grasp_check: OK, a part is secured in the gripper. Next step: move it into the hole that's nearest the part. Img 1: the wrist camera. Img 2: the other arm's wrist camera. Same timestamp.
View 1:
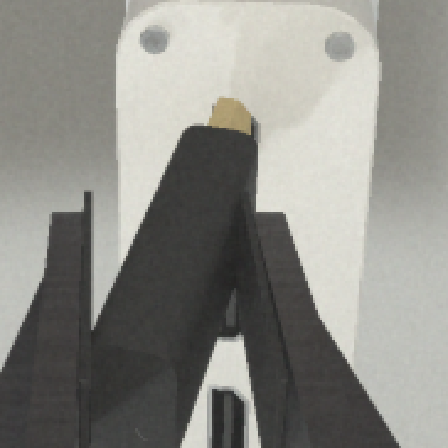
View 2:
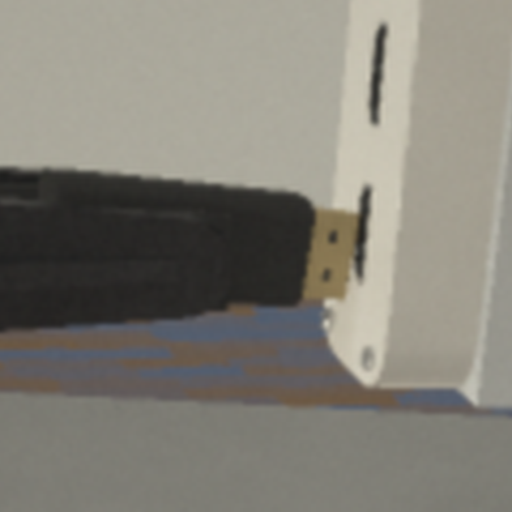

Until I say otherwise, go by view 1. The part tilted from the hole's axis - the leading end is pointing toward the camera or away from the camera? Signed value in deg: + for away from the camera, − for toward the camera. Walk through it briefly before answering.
If it were straight, the part would be seen about 31° from end-on
It's seen about 37° from end-on
Its rear end leans 37 - 31 = 6° away from the camera, so its leading end points toward the camera
Answer: -6
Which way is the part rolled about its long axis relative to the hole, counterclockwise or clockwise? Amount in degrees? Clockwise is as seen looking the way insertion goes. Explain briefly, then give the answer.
Across its leading end, its midline runs from (218, 138) to (250, 144)
Matched to the hole, that would run from (218, 139) to (250, 143)
So it's rolled about 1° clockwise
Answer: 1 degree clockwise
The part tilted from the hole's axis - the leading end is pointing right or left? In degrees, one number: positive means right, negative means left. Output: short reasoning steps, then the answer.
Leading end at (234, 141)
30 mm back along its center line: (177, 285)
If it were straight, that would be at (223, 275)
The difference has a component of 44.8 px left
At about 8.68 px/mm, that's 44.8 / 8.68 = 5.2 mm
Its rear end leans asin(5.2 / 30) = 10° that way, so its leading end points right
Answer: 10
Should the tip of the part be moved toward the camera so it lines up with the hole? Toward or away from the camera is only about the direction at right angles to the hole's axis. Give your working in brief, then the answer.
View 1: leading end at (234, 141), hole at (234, 155)
View 2: leading end at (347, 254), hole at (362, 232)
Let g be the gap along the axis, d the offset away from view 1's camera, and s the offset to the right in view 1
s ≈ -0.2 mm
In view 1 it looks -2.0 mm out along the axis: 0.52 g + 0.85 d = -2.0
In view 2 it looks 2.2 mm out along the axis: 0.96 g - 0.07 d + 0.28 s = 2.2
Solving: g = 2.1 mm, d = -3.6 mm
Answer: no
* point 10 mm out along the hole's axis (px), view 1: (231, 195)
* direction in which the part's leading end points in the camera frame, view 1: [0.30, -0.50, 0.81]
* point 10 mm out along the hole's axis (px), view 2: (302, 229)
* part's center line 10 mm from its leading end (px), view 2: (291, 249)
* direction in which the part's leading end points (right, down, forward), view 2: [0.87, -0.01, 0.49]
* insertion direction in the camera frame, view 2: [0.95, -0.01, 0.32]
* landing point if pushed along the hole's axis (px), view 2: (360, 254)
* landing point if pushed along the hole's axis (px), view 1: (234, 133)
